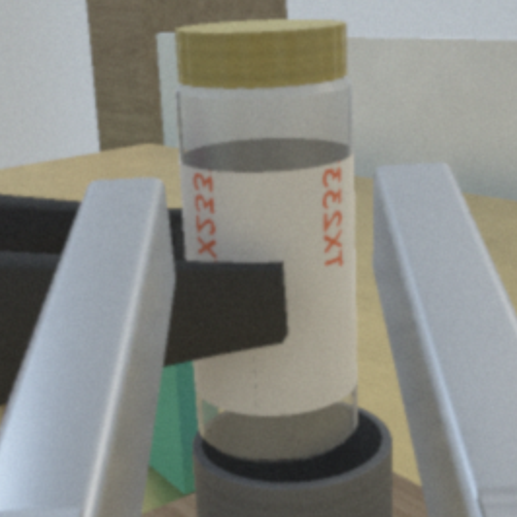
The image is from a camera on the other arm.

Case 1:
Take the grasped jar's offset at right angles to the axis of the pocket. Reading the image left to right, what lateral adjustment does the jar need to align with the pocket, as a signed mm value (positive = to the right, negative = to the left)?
+3.4 mm
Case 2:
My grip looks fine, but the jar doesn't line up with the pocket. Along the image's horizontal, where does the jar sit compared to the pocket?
To the left of it.
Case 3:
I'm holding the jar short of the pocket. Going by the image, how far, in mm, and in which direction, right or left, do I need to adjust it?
3.4 mm, right
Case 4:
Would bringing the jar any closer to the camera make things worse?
No
